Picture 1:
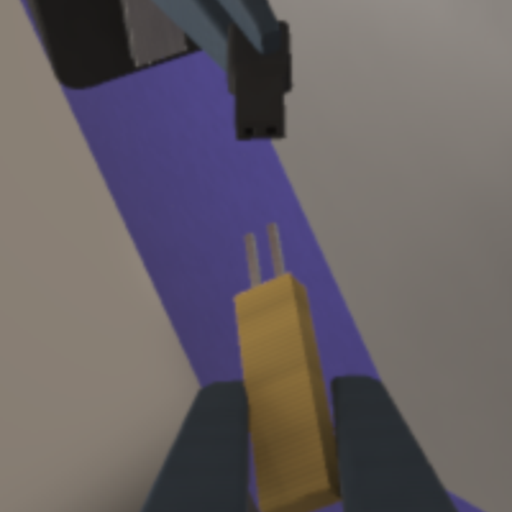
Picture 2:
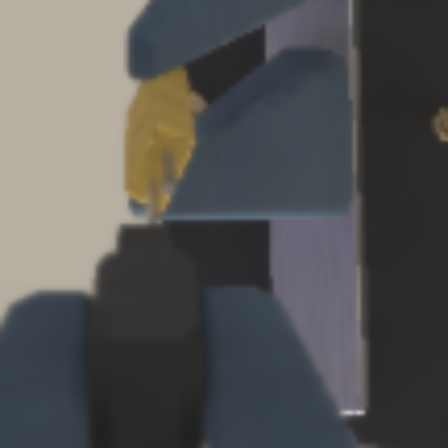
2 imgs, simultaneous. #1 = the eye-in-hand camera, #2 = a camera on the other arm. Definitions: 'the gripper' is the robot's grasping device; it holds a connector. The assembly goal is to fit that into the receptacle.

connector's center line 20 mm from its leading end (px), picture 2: (158, 131)
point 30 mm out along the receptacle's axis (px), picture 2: (143, 174)

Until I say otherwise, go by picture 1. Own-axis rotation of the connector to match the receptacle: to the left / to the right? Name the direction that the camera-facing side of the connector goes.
right

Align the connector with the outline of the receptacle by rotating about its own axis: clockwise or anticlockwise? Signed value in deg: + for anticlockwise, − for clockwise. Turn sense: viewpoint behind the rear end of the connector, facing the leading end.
-26
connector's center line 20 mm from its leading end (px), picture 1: (283, 375)
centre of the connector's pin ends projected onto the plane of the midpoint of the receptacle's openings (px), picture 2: (165, 273)

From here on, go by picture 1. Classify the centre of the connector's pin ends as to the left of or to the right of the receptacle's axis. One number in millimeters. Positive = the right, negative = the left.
-0.2
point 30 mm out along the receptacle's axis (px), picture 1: (263, 311)
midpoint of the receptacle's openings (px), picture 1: (260, 131)
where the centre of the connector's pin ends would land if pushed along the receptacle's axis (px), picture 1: (259, 124)

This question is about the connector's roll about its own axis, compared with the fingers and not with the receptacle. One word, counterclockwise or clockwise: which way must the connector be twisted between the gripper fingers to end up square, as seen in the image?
clockwise

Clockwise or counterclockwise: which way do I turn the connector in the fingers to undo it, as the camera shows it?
clockwise
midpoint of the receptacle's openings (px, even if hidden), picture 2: (144, 272)
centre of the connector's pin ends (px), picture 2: (161, 204)
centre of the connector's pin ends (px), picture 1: (260, 230)

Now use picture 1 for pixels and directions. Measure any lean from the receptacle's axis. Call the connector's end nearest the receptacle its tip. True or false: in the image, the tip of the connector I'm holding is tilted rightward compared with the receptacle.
False

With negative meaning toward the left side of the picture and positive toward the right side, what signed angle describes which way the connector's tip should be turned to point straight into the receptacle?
+7°

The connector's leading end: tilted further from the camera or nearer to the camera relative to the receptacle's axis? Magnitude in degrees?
0 degrees

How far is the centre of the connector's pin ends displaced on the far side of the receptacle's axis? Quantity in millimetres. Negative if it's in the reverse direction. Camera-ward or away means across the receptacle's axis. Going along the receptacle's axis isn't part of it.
-1.7

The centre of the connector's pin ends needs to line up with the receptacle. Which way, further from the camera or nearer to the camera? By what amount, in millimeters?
1.7 mm further

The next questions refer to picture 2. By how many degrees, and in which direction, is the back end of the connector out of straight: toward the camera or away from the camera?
7°, toward the camera

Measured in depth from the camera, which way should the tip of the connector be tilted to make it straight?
Toward the camera
